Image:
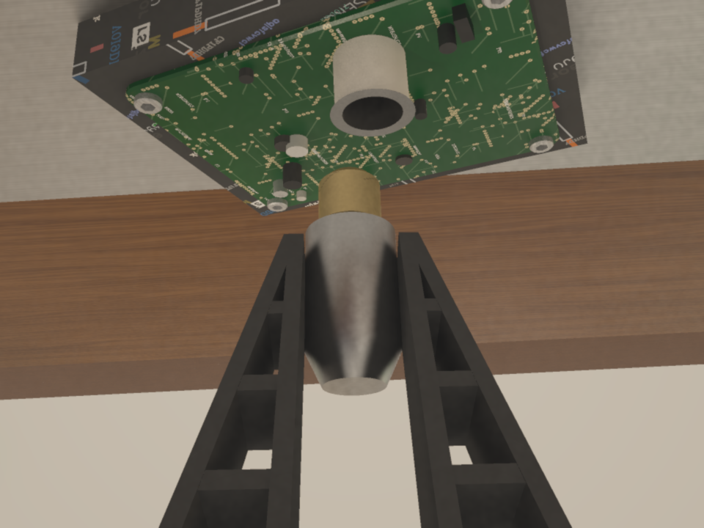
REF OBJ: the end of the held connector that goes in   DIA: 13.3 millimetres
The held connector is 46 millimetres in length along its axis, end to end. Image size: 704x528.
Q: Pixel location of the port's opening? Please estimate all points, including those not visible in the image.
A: [372, 113]
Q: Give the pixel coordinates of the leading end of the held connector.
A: [348, 179]
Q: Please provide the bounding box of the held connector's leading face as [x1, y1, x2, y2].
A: [327, 167, 370, 190]
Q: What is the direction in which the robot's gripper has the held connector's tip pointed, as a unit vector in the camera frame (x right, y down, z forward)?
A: [-0.02, -0.89, 0.45]
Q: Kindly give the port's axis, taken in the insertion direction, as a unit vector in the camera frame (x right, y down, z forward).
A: [-0.05, -0.94, 0.34]
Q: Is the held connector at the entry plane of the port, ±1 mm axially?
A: No
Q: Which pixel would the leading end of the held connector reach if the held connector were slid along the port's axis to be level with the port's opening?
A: [345, 113]
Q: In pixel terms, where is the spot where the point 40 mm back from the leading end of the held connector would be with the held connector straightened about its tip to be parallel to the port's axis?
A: [357, 360]
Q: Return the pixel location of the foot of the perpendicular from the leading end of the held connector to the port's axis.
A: [377, 179]
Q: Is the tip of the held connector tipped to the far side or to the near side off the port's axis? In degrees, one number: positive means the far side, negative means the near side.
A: +7
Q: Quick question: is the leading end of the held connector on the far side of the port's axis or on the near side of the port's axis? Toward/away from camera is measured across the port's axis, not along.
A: Near side
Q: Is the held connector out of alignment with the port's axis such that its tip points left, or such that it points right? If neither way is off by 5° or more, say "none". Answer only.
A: none
